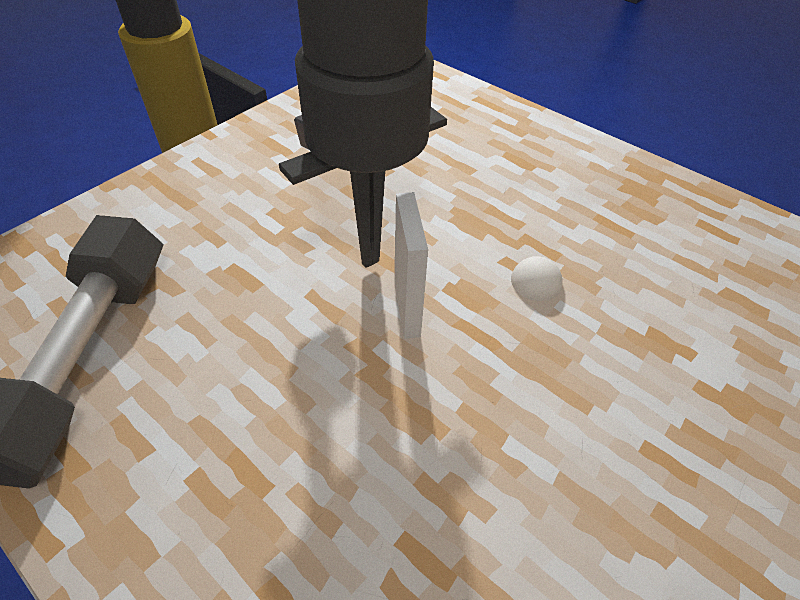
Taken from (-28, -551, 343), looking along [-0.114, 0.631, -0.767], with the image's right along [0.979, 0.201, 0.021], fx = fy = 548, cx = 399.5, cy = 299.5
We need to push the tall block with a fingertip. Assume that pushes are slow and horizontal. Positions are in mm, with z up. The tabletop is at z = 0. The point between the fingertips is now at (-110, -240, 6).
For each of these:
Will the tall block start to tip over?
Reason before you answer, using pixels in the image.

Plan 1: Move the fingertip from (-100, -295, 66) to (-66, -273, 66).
Center of mass: (409, 268)
Path: (364, 262) to (418, 248)
The push is 66 mm up, and the edge of the base is 7 mm past the center of mass.
Tipping takes table friction over about 0.1, and most tables have more.
Answer: Yes.
